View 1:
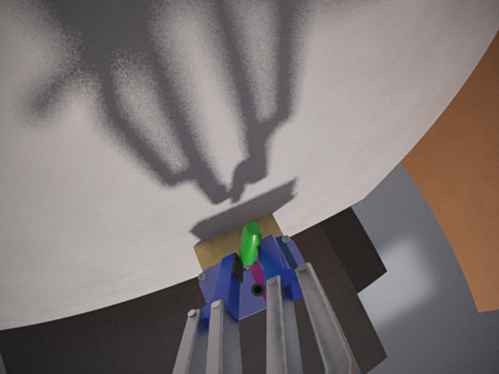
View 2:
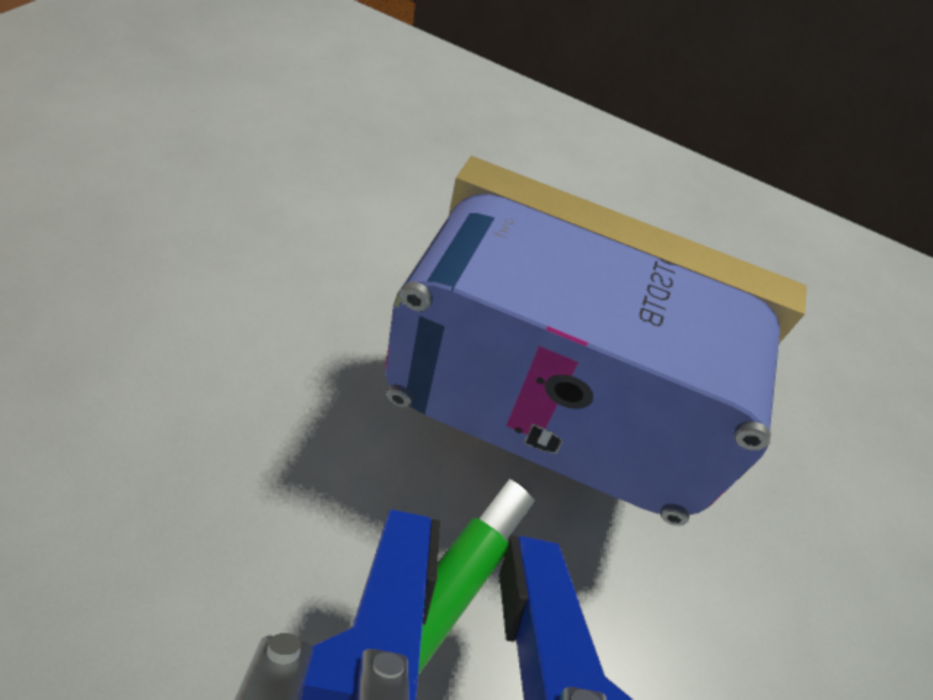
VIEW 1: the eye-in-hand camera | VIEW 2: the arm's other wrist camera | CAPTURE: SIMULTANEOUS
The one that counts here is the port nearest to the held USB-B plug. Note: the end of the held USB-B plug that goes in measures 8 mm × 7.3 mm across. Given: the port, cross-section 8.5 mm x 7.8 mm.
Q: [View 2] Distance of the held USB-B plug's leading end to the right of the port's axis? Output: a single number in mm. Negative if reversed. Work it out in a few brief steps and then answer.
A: Leading end at x=520, y=493, port at x=543, y=440
Gap along the axis ≈ 15.8 mm
Pushed straight in, it lands at x=540, y=440
Its miss has a component of 3.1 px to the left
Scale that way ≈ 4.11 px/mm
Offset = 3.1 / 4.11 = 0.8 mm
So: -0.8

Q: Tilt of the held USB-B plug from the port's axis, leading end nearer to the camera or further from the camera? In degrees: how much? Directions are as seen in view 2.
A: Nearer, 9 deg

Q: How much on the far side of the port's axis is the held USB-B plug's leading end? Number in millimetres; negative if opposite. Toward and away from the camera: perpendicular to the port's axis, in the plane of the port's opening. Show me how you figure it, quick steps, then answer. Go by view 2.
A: Leading end at x=520, y=493, port at x=543, y=440
Gap along the axis ≈ 15.8 mm
Pushed straight in, it lands at x=540, y=440
Its miss has a component of 1.3 px further from the camera
Scale that way ≈ 2.29 px/mm
Offset = 1.3 / 2.29 = 0.6 mm
So: 0.6

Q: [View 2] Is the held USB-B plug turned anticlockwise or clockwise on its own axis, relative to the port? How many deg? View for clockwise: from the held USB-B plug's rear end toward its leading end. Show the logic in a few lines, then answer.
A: Across its leading end, its midline runs from x=507, y=483 to x=533, y=503
Matched to the port, that would run from x=507, y=483 to x=533, y=503
So it's rolled about 0°
So: 0 deg

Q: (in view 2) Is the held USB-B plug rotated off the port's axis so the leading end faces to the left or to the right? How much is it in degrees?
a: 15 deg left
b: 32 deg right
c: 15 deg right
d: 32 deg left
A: c

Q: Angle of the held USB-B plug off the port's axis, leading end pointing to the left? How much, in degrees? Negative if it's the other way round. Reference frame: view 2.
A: -15

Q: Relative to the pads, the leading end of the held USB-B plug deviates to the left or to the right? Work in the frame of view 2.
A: Right

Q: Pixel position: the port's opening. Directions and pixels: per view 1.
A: x=246, y=266

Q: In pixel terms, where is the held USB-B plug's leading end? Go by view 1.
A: x=245, y=262

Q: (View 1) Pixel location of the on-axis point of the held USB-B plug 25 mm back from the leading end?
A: x=248, y=249

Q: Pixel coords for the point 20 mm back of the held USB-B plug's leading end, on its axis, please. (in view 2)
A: x=468, y=563

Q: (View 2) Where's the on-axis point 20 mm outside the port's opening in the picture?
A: x=518, y=509

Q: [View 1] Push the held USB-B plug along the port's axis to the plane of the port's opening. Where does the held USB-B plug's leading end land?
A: x=247, y=264
